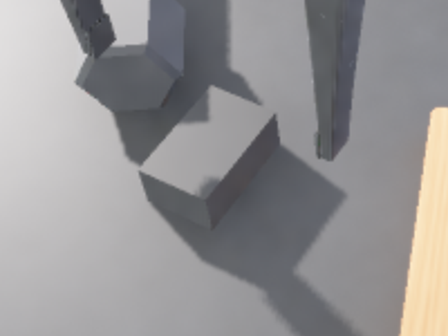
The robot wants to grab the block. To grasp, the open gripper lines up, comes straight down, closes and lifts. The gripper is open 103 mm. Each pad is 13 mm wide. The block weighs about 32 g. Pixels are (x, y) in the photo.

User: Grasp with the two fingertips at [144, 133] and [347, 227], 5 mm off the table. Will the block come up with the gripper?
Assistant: Yes
